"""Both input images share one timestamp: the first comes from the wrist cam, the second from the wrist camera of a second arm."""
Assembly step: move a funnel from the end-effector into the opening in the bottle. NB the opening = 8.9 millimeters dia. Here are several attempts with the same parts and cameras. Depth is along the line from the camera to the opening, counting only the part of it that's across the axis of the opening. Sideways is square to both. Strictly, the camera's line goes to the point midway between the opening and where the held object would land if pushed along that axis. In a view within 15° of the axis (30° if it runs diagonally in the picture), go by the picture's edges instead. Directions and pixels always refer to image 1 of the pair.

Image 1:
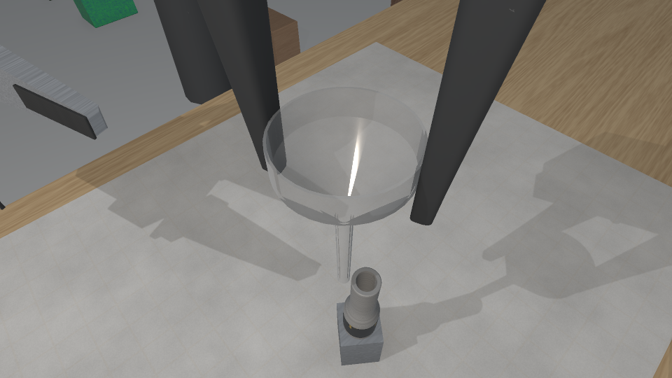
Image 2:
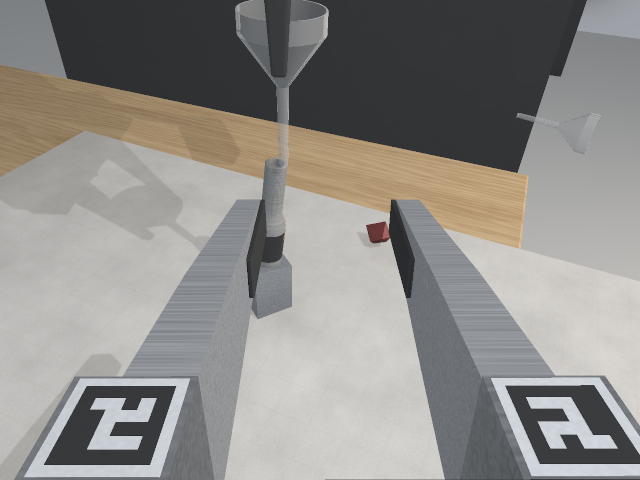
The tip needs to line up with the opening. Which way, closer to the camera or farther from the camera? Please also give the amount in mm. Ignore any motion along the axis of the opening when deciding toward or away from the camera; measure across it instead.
1.2 mm farther
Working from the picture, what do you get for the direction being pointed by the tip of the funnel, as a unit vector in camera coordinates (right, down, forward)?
[0.01, 0.64, 0.77]

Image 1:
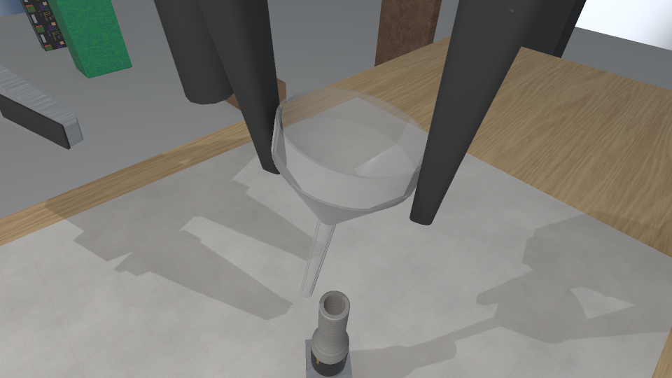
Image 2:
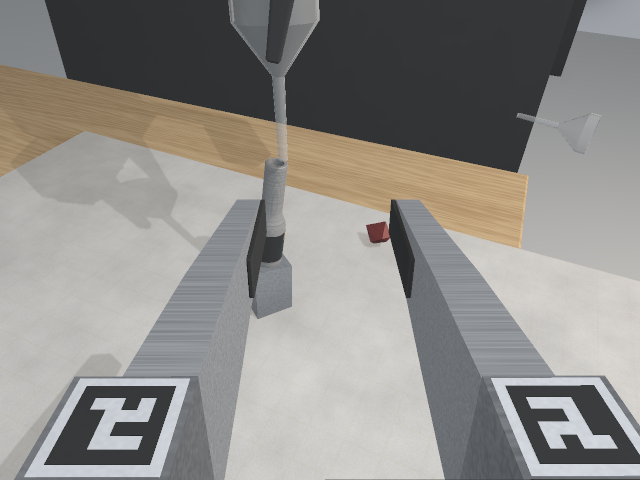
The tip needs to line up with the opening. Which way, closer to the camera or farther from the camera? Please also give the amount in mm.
1.0 mm closer
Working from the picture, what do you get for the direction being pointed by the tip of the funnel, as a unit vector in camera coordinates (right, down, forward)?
[-0.21, 0.73, 0.65]

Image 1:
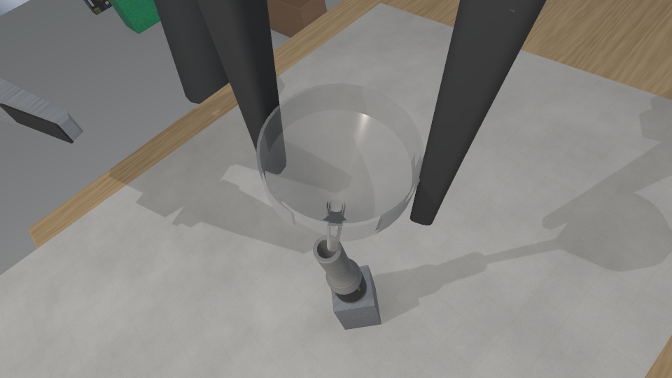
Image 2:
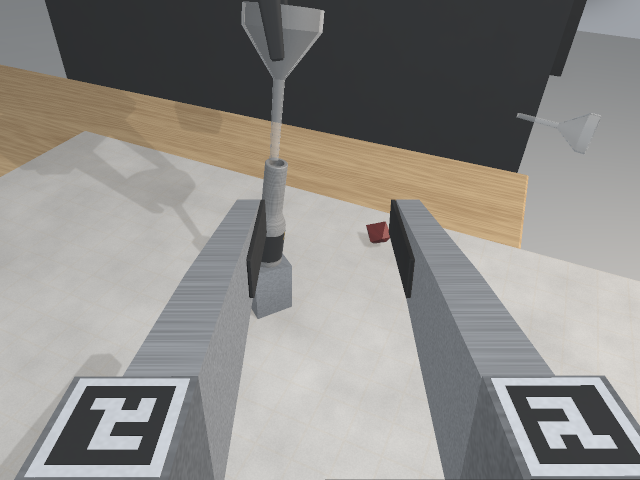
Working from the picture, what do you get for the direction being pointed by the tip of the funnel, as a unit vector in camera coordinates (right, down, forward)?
[-0.03, 0.44, 0.90]

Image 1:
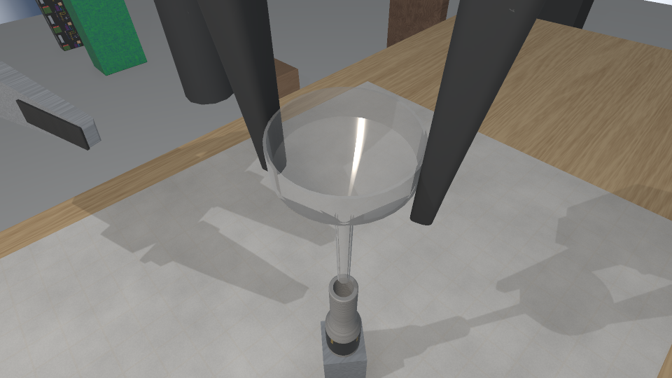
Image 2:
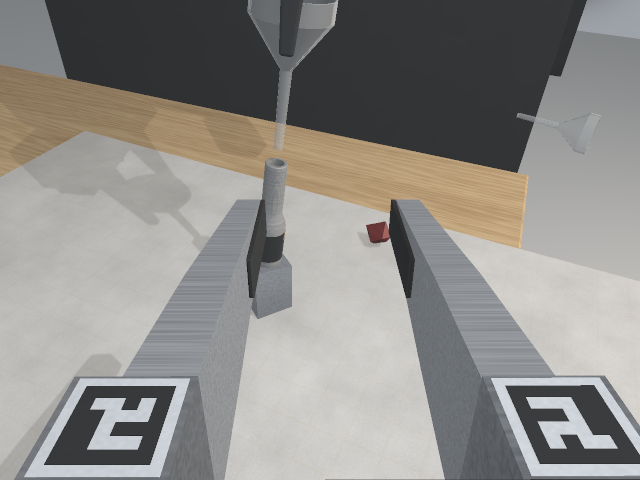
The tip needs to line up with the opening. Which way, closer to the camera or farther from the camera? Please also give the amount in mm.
0.0 mm
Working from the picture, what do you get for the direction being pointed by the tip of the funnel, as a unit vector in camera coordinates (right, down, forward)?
[0.01, 0.64, 0.77]

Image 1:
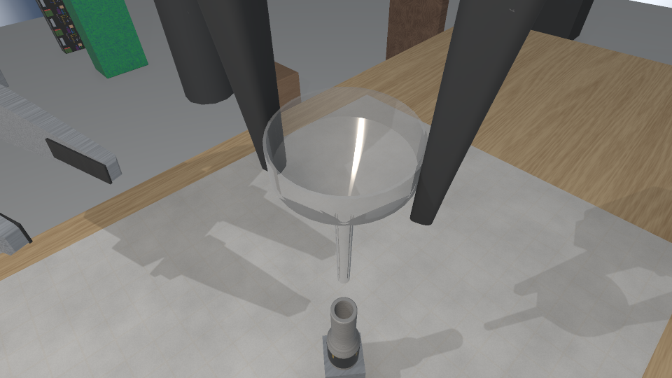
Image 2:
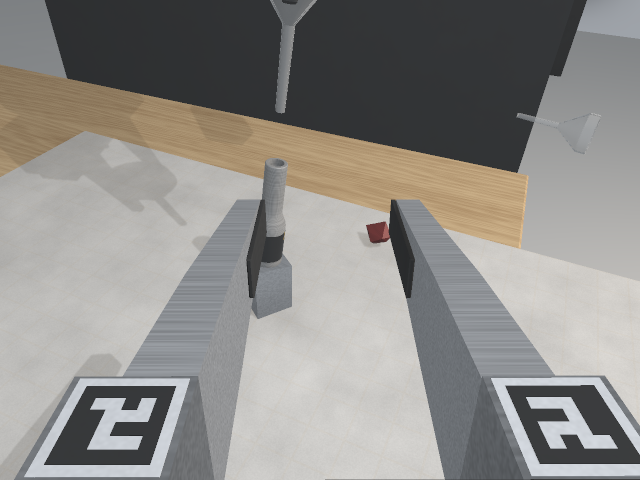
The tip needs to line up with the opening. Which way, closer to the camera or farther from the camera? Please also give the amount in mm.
1.1 mm closer
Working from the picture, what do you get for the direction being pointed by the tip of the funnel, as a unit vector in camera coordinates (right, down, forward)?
[0.01, 0.64, 0.77]

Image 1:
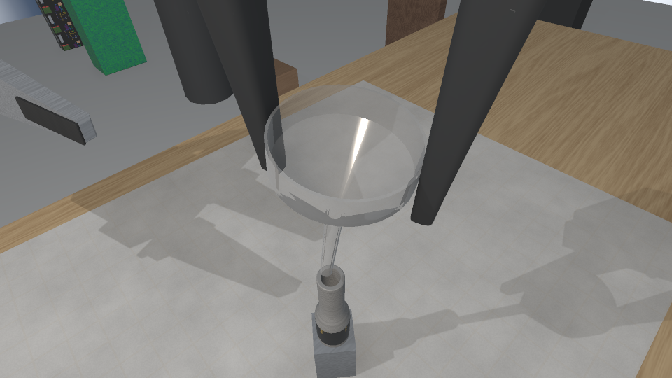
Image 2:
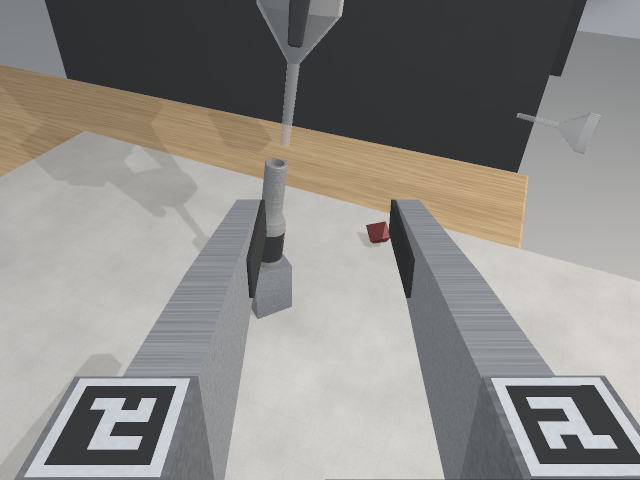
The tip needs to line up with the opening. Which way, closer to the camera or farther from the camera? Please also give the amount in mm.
2.9 mm farther
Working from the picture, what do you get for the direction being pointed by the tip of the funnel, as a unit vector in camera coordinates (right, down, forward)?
[-0.09, 0.61, 0.79]
